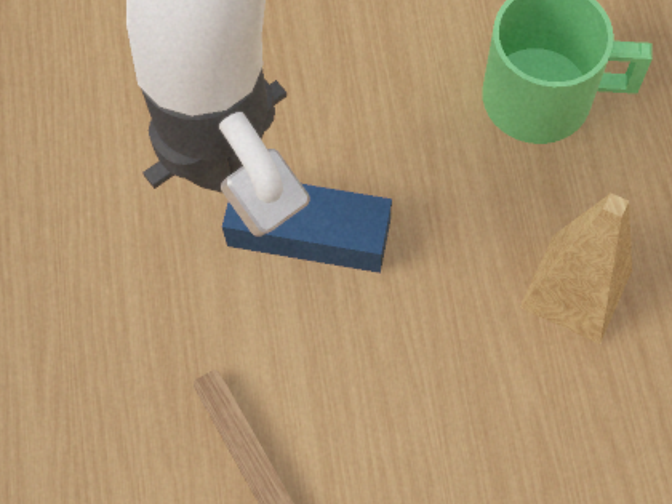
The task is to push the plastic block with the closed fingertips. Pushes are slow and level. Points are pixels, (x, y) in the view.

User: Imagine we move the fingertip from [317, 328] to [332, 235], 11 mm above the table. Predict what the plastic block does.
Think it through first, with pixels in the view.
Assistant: In the view, it goes mostly up.
The center of mass is at [308, 223].
The push's line passes right of the center of mass.
Pushing up, right of the center of mass, turns it counterclockwise.
Answer: It slides, and turns counterclockwise by about 30° (seen from above).
